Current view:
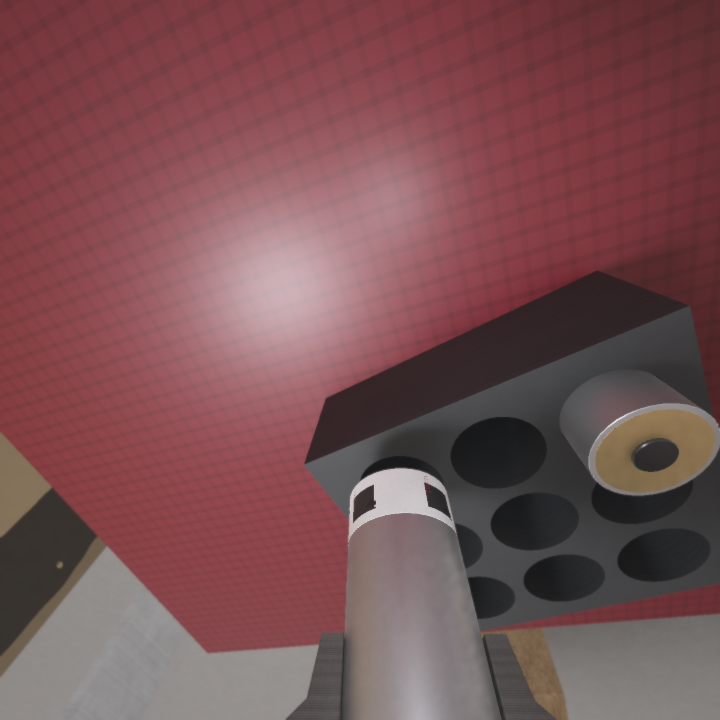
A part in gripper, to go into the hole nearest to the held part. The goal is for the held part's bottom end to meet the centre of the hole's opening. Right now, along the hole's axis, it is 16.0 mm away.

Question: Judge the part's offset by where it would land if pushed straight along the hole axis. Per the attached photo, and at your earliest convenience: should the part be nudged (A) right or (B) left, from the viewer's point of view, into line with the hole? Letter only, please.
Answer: A
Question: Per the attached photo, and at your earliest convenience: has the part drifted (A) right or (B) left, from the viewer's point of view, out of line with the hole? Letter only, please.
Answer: B
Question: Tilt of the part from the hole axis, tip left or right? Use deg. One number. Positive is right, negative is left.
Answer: -4.0
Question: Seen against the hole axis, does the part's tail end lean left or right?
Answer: Right
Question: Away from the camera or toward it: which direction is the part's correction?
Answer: Away from the camera.
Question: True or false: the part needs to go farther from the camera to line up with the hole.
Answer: True
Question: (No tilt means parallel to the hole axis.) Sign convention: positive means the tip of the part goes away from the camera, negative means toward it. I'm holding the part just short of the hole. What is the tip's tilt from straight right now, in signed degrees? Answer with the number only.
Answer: -5.7
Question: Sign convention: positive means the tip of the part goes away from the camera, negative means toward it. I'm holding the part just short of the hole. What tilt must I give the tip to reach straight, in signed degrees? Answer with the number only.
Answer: 5.7
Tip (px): [398, 500]
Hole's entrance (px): [401, 488]
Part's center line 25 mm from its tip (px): [406, 579]
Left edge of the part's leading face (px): [350, 502]
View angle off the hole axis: 46.5°
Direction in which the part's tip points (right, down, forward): [0.01, -0.52, 0.85]
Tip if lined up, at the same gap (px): [402, 523]
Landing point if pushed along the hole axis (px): [397, 466]
